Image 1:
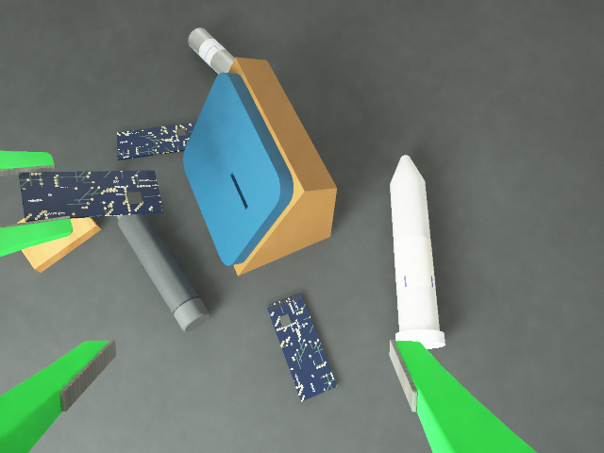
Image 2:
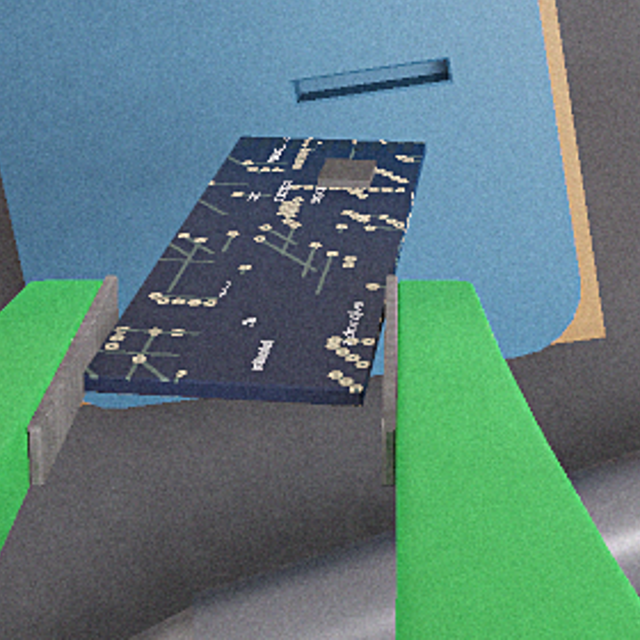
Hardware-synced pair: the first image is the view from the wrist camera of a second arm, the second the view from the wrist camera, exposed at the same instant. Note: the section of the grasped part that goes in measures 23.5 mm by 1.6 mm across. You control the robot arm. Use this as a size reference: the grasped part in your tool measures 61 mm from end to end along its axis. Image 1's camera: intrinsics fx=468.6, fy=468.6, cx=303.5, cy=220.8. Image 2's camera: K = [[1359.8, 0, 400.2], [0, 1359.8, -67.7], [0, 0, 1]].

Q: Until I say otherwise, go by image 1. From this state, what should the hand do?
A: Tilt the grasped part's back end 2° down in the image, pivoting on its tip. Roll it 9° counterclockwise, as seen from its back end. Shift the grasped part 4 mm down in the image and 5 mm away from the camera. Then slide it straight in.
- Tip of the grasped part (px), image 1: [158, 191]
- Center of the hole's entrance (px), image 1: [238, 190]
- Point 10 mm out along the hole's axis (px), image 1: [223, 191]
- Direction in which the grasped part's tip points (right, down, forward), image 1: [0.81, -0.08, 0.59]
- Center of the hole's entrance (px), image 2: [371, 82]
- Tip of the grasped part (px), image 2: [333, 144]
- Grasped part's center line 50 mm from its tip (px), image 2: [249, 329]
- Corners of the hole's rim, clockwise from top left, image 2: [292, 83], [446, 60], [449, 81], [296, 103]
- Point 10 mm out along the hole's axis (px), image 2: [366, 100]
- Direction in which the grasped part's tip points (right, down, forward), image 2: [0.10, -0.18, 0.98]
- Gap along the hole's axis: 50 mm
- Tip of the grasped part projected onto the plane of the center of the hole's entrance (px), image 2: [363, 45]
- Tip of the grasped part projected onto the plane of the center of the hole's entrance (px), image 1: [242, 183]
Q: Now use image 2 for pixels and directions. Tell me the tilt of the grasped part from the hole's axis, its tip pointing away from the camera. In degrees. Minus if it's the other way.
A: -1
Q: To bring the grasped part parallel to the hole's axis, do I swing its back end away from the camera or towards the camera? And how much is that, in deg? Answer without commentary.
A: Towards, 1°
